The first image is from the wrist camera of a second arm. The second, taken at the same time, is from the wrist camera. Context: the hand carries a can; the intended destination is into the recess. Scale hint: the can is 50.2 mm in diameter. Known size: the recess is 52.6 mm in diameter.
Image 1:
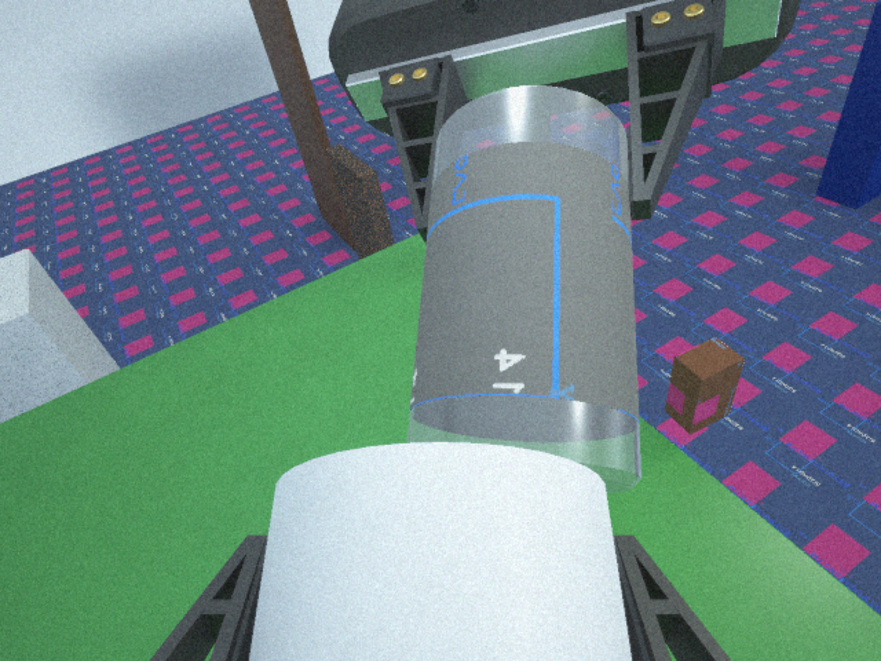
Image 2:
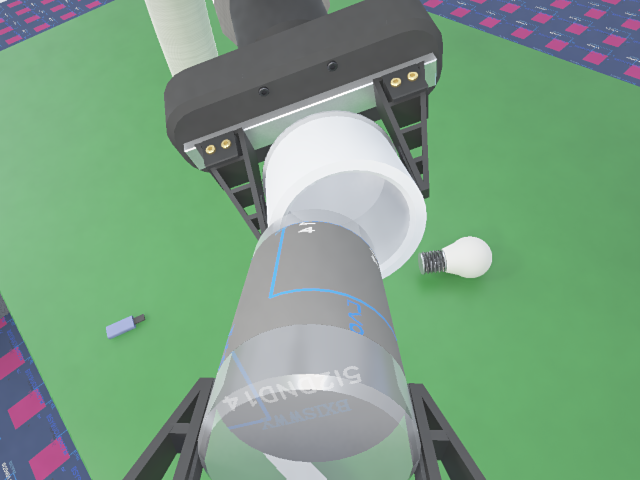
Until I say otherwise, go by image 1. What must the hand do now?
Swing the can's tail end 5° left and 11° away from the camera, pivoting on its leading end. Move the can 16.6 mm left and 6.9 mm towards the camera. Then guide it straight in.
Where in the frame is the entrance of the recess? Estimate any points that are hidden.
[440, 499]
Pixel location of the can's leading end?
[519, 482]
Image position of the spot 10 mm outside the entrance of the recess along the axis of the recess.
[440, 452]
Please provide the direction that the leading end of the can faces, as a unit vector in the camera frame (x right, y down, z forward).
[-0.08, 0.94, -0.34]
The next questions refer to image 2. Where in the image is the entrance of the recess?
[348, 232]
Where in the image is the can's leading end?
[315, 263]
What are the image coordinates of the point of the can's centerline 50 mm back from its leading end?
[312, 347]
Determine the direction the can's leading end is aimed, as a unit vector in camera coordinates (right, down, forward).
[0.01, -0.46, 0.89]
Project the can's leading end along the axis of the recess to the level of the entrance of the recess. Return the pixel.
[313, 255]
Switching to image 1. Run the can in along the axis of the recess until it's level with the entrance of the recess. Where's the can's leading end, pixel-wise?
[520, 507]
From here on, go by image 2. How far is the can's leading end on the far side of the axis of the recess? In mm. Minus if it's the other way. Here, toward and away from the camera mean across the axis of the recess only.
7.3
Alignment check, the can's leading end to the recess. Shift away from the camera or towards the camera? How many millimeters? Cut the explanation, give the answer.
Towards, 7.3 mm
